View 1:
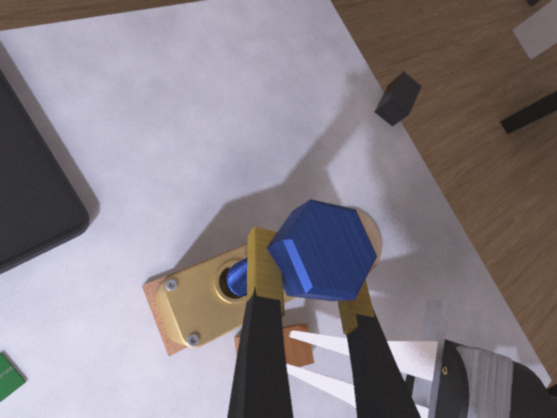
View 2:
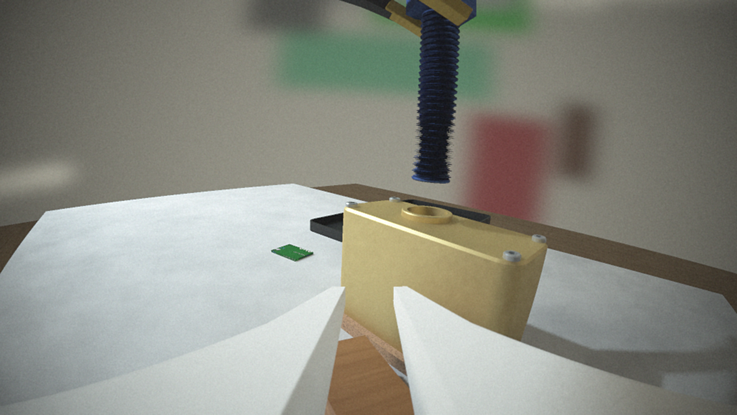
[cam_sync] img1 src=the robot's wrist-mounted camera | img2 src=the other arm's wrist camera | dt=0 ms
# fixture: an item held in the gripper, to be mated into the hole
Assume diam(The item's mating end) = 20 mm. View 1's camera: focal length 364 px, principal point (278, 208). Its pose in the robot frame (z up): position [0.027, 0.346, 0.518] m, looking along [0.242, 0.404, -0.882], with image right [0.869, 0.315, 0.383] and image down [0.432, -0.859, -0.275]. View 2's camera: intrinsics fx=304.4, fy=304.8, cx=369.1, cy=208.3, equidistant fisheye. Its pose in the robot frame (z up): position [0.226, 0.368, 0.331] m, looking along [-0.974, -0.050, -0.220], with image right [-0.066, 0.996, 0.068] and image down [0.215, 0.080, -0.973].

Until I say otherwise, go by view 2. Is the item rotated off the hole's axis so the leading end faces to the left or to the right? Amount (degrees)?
0°
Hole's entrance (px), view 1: (235, 281)
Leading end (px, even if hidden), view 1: (242, 278)
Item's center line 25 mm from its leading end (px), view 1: (257, 273)
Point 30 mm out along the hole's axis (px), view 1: (250, 276)
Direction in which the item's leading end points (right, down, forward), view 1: [-0.38, 0.27, 0.88]
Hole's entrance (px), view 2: (427, 211)
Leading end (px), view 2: (430, 180)
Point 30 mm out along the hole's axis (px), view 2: (433, 150)
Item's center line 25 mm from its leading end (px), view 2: (435, 129)
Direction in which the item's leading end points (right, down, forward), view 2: [-0.06, 0.97, 0.22]
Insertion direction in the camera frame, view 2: [-0.07, 0.97, 0.22]
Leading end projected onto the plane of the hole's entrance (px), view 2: (427, 211)
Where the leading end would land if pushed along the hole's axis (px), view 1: (235, 281)
